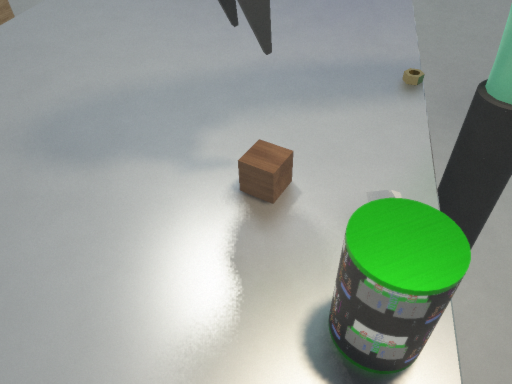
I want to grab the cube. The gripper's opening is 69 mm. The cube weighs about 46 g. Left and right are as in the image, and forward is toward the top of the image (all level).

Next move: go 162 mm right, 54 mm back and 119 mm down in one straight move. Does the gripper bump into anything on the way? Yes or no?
No
